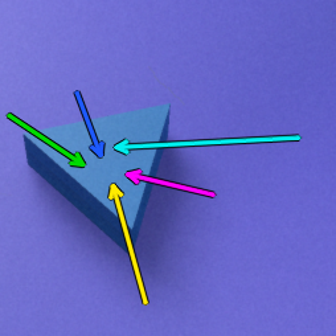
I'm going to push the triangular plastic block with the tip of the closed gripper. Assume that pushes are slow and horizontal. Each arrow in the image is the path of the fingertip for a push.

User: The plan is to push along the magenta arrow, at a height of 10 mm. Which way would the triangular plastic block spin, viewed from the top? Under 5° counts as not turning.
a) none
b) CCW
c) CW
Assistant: a
